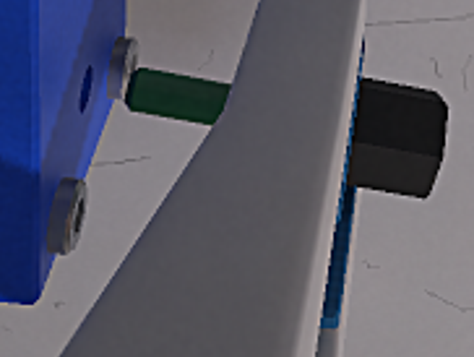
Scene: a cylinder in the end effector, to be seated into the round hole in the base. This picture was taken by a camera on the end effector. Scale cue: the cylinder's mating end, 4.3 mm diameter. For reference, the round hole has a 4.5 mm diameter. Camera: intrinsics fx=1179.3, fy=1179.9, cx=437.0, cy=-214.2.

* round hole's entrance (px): (86, 89)
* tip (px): (127, 87)
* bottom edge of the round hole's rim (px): (81, 113)
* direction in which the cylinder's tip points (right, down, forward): [-0.96, -0.22, -0.15]
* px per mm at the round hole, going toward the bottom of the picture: 10.7
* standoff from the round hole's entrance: 3.9 mm
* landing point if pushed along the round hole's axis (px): (87, 83)
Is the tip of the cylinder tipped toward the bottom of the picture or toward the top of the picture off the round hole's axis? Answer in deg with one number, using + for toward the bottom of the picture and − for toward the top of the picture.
-4.0
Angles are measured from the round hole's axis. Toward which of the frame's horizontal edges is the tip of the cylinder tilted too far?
Toward the top edge
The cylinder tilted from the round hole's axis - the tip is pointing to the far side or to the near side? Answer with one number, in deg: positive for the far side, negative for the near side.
-6.6
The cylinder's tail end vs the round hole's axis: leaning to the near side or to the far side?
far side
